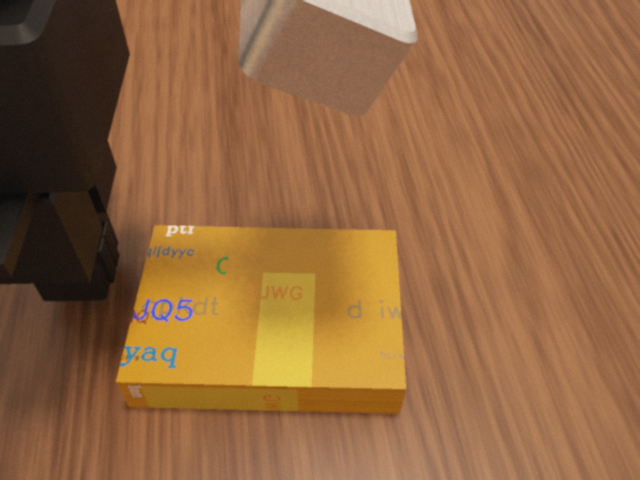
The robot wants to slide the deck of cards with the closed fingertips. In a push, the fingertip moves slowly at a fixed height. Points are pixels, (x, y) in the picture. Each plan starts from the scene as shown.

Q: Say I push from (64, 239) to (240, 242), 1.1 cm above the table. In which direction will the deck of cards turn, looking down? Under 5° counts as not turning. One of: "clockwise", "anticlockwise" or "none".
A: clockwise

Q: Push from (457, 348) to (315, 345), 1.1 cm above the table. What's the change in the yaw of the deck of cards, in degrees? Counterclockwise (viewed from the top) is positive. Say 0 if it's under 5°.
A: -11

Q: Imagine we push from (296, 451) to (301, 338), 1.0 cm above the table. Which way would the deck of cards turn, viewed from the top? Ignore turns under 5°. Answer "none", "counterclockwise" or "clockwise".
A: counterclockwise

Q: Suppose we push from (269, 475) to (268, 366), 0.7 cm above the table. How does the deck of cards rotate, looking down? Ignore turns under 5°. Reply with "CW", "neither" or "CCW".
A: neither

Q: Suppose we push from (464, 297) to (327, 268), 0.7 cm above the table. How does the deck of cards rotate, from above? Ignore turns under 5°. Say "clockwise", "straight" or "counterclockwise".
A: counterclockwise

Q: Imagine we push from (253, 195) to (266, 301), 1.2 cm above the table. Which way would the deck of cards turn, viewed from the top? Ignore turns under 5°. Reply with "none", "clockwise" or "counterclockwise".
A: none

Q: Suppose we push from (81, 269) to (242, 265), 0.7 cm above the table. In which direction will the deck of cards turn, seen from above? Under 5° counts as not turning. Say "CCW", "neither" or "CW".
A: CW

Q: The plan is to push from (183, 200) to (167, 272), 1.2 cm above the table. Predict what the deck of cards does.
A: It slides, and turns counterclockwise by about 25° (seen from above).

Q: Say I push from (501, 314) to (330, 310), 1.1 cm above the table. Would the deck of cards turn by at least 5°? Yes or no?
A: No

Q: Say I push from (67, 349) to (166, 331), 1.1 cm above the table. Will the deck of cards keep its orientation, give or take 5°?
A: Yes.

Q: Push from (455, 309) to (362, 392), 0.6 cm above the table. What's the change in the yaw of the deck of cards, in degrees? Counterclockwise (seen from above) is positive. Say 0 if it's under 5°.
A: -25
